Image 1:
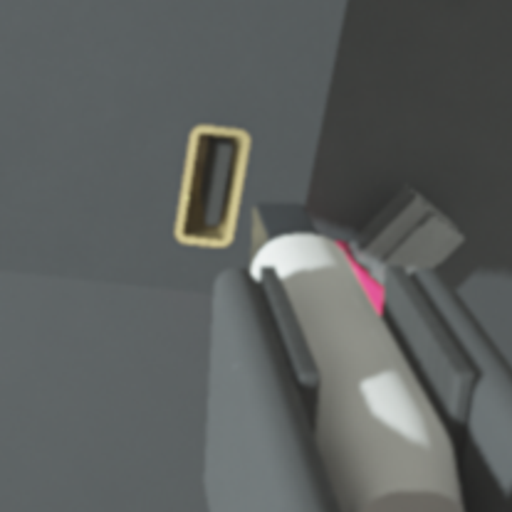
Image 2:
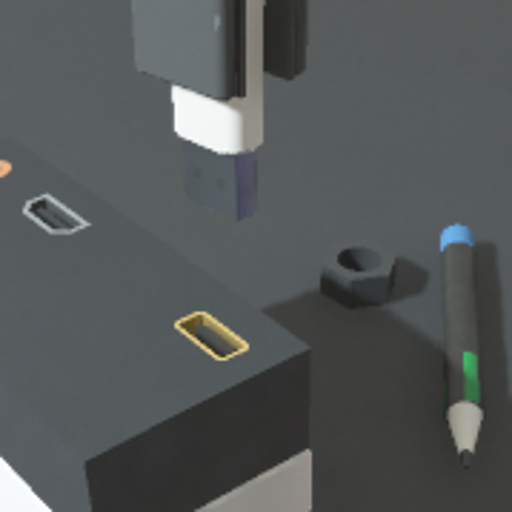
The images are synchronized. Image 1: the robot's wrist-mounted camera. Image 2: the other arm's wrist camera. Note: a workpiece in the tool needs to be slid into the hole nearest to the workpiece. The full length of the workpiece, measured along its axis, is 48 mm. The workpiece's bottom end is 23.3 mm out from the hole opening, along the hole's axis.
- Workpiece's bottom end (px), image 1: (274,262)
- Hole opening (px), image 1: (211,187)
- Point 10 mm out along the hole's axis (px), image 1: (219,219)
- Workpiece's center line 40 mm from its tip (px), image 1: (370,497)
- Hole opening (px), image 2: (211,335)
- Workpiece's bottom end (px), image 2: (220,205)
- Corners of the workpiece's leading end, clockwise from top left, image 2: (184,198), (205,188), (258,213), (236,223)
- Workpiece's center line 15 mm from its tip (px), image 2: (218,119)
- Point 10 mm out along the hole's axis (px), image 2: (208,286)
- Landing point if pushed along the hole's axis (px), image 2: (224,323)
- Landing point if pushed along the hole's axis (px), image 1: (247,180)

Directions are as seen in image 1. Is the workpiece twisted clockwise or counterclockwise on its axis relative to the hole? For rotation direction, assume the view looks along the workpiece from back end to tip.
Counterclockwise

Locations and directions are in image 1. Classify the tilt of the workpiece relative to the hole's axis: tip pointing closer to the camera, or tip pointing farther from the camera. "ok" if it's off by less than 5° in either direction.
ok

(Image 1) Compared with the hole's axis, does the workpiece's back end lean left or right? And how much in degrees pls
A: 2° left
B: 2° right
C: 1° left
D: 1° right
B

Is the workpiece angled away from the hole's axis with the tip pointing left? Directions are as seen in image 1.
Yes
